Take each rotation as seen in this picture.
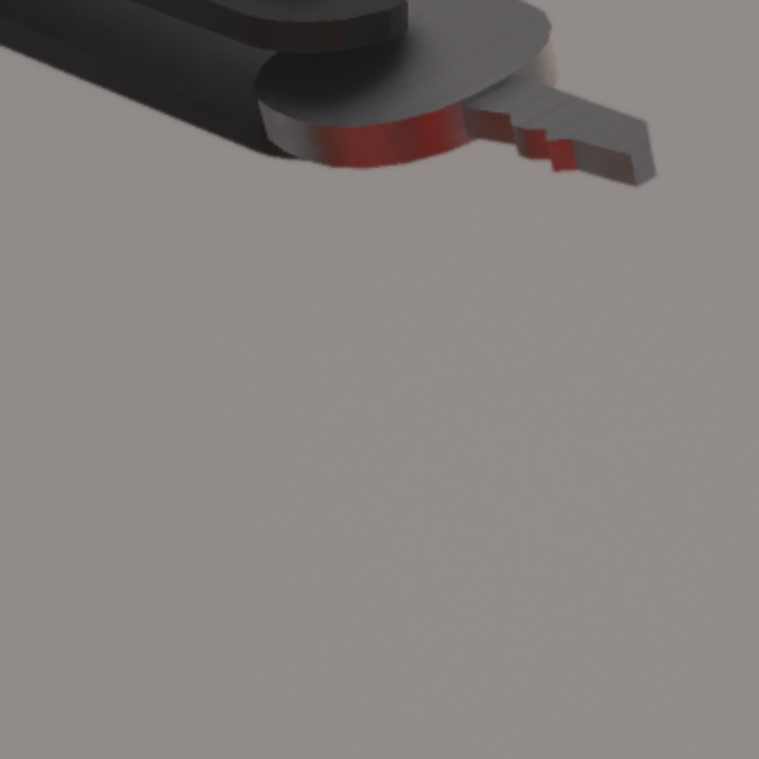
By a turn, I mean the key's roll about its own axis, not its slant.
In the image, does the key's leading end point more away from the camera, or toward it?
Toward

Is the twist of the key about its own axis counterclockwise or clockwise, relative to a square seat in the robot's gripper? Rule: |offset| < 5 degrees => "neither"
Counterclockwise
